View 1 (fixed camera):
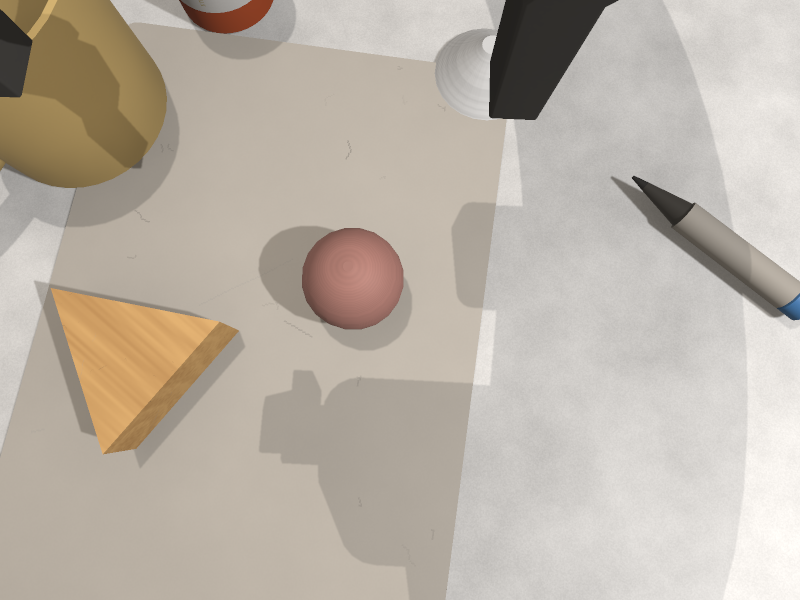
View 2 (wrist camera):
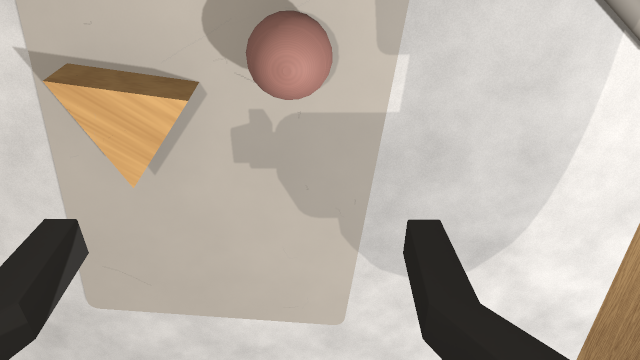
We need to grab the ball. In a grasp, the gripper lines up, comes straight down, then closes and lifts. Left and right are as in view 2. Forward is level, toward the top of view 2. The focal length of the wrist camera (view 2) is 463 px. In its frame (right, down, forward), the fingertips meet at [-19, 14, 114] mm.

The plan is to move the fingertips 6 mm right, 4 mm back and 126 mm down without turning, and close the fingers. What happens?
It slips out of the fingers as they lift.

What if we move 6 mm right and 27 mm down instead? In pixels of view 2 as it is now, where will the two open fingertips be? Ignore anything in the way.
[143, 176] and [410, 177]

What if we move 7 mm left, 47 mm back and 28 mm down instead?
[133, 288] and [359, 289]

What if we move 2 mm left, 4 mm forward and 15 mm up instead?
[39, 267] and [410, 267]
